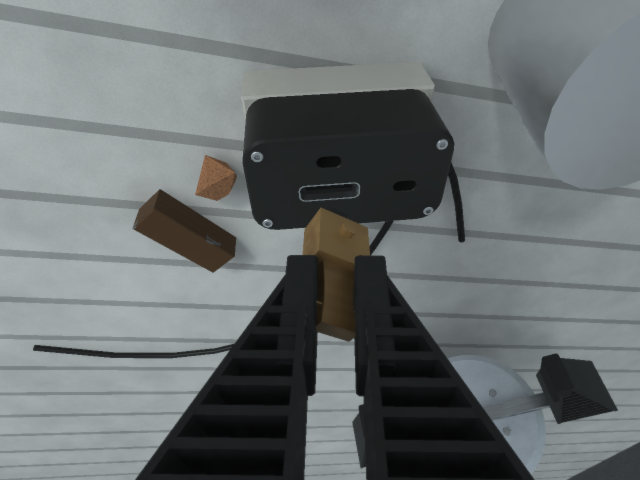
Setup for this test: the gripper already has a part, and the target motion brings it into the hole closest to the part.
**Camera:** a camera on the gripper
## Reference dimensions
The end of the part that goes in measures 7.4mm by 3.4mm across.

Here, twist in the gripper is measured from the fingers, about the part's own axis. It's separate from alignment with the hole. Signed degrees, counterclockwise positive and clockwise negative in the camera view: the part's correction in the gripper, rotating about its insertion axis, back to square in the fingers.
30°

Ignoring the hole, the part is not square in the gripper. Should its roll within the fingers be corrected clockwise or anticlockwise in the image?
Anticlockwise

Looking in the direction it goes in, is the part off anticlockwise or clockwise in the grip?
clockwise

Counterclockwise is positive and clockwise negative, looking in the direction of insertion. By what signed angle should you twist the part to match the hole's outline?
+30°

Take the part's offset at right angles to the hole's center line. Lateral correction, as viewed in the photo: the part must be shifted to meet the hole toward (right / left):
Right

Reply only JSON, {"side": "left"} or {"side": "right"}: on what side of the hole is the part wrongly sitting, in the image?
{"side": "left"}

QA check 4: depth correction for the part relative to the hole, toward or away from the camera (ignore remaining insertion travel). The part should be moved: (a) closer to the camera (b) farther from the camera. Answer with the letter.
b

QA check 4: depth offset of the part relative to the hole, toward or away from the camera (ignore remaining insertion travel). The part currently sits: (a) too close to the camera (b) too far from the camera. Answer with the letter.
a

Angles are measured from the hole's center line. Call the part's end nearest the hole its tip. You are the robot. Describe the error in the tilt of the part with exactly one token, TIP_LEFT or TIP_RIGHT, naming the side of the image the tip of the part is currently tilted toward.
TIP_RIGHT

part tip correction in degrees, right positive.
-7
